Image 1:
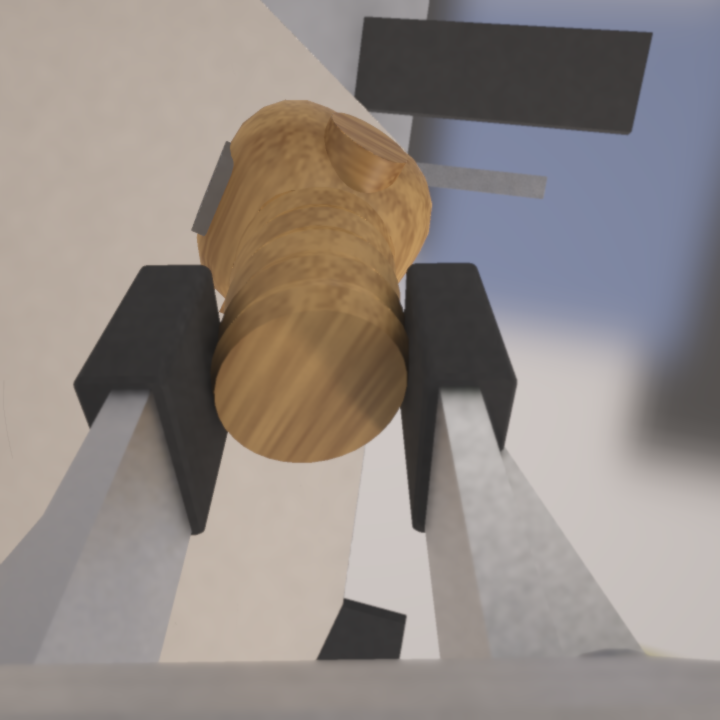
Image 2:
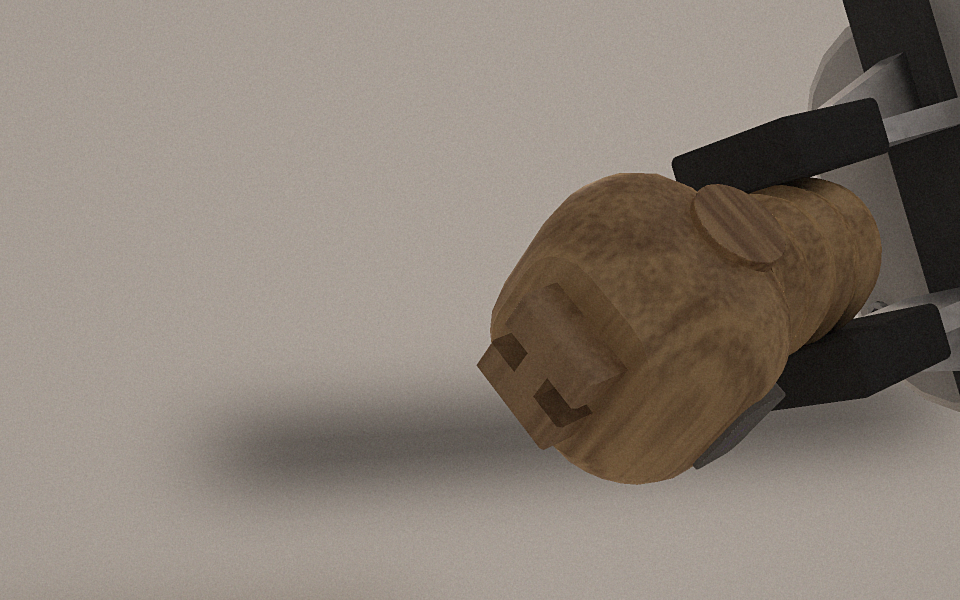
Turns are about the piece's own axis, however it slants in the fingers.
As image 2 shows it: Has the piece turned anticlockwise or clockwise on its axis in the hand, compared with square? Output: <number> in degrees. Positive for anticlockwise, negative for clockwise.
+29
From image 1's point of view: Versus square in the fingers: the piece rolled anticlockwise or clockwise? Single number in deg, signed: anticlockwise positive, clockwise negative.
-29
